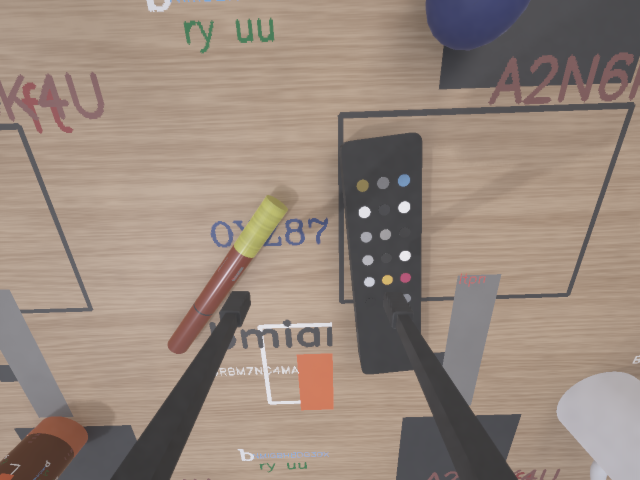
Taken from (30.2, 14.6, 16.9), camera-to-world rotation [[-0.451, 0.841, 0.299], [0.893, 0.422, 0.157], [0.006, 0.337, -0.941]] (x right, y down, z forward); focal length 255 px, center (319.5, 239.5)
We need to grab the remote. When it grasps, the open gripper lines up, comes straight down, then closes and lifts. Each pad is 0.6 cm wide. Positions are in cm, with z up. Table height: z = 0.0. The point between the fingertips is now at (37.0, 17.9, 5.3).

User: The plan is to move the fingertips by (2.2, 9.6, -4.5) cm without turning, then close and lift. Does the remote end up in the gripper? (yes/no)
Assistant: no

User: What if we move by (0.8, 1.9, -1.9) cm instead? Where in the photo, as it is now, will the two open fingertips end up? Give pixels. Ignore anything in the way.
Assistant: (282, 302) and (394, 302)
